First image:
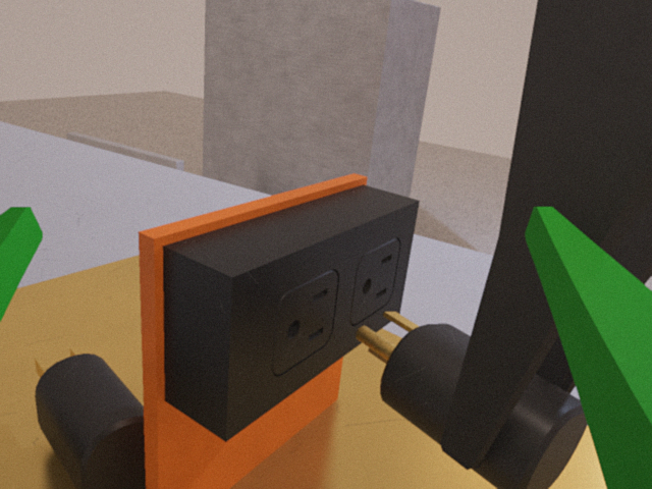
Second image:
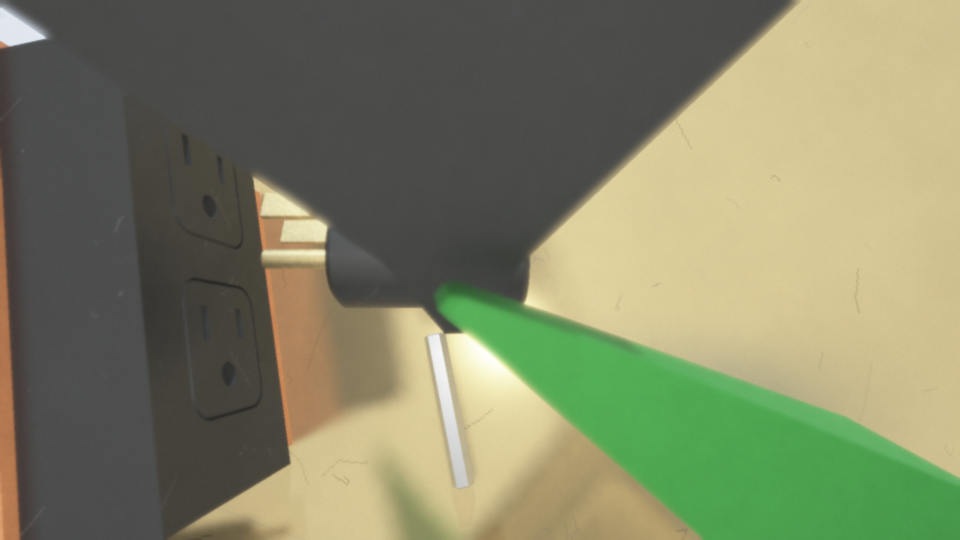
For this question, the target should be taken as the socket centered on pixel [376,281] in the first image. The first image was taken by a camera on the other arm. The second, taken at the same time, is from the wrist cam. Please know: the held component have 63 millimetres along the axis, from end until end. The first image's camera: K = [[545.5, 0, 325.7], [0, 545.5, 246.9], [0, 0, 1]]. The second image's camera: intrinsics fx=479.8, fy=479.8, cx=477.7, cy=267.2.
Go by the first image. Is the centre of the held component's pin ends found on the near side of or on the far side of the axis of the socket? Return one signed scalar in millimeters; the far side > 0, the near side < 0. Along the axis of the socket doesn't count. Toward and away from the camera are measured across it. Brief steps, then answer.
The first image: tip at (371, 331), socket at (376, 281)
The second image: tip at (268, 237), socket at (207, 181)
Let g be the gap along the axis, d the offset away from the first image's camera, and s the offset downward in the first image
s ≈ 15.5 mm
In the first image it looks 4.2 mm out along the axis: 0.91 g + 0.42 d - 0.02 s = 4.2
In the second image it looks 15.8 mm across the axis (down is positive): -0.58 d + 0.82 s = 15.8
Solving: g = 7.4 mm, d = -5.3 mm
Final answer: -5.3
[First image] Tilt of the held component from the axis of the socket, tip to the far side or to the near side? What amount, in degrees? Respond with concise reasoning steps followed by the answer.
If it were straight, the held component would be seen about 67° from end-on
It's seen about 60° from end-on
Its tail end leans 67 - 60 = 7° to the near side, so its tip points to the far side
Final answer: Far side, 7°
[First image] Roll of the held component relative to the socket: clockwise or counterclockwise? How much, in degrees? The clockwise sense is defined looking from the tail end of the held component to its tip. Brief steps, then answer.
Across its tip, its midline runs from (363, 351) to (379, 311)
Matched to the socket, that would run from (367, 349) to (375, 311)
So it's rolled about 17° clockwise
Final answer: Clockwise, 17°
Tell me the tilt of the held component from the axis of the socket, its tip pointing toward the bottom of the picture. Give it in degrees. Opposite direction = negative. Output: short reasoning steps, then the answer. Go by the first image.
Tip at (371, 331)
50 mm back along its center line: (512, 425)
If it were straight, that would be at (530, 401)
The difference has a component of 27.1 px toward the bottom of the picture
At about 3.84 px/mm, that's 27.1 / 3.84 = 7.1 mm
Its tail end leans asin(7.1 / 50) = 8° that way, so its tip points toward the top of the picture
Final answer: -8
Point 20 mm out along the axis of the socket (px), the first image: (430, 302)
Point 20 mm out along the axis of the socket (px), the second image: (292, 164)
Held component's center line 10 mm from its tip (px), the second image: (309, 237)
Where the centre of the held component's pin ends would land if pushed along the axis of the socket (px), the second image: (239, 243)
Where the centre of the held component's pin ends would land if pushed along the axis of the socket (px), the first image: (351, 322)
